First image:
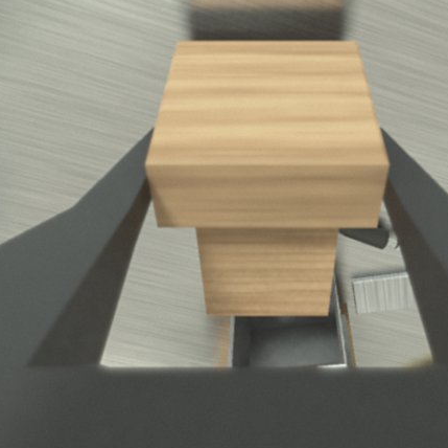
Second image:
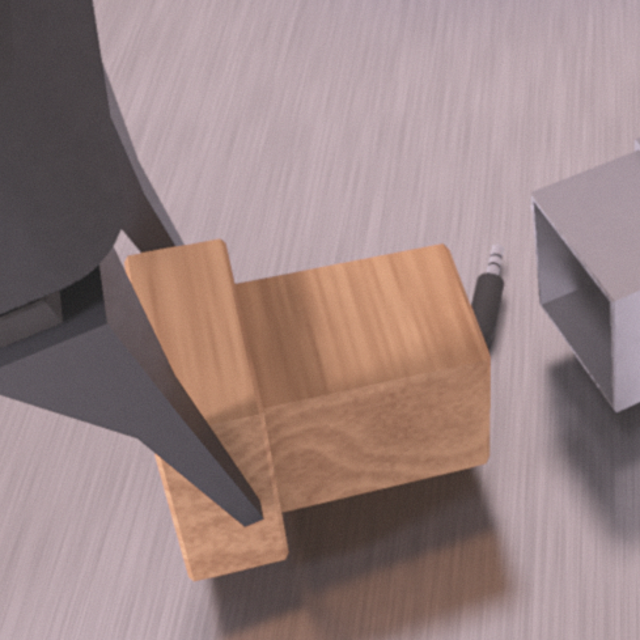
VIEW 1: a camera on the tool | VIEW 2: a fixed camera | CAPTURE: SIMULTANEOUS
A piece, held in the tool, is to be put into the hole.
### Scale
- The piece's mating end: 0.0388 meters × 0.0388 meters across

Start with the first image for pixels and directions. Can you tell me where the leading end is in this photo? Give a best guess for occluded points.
(267, 268)
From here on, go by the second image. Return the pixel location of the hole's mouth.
(573, 303)
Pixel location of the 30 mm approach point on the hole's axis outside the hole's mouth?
(465, 349)
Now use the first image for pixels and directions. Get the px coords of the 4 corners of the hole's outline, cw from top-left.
(236, 285), (330, 274), (341, 361), (231, 372)
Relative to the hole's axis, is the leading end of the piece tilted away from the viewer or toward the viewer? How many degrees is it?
7 degrees away
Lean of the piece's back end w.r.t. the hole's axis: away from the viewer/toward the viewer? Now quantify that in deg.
7 degrees toward
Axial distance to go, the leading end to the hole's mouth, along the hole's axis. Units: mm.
29 mm
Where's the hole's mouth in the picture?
(284, 320)
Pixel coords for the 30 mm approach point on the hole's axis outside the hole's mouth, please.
(271, 266)
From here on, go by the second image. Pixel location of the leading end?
(469, 352)
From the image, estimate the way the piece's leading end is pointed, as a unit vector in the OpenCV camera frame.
[0.95, -0.19, 0.26]
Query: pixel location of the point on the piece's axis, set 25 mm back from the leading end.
(368, 374)
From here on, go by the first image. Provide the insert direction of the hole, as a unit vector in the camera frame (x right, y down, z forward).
[0.17, 0.81, 0.56]
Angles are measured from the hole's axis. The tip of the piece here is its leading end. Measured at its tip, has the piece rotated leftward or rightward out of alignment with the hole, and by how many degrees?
Leftward, 9°
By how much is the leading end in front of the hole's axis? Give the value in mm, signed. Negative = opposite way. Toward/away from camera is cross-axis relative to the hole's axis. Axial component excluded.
0
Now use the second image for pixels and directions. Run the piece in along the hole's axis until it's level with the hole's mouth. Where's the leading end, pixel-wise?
(576, 307)
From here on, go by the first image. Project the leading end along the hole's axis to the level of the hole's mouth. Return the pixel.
(280, 320)
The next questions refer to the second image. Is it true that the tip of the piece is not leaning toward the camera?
No
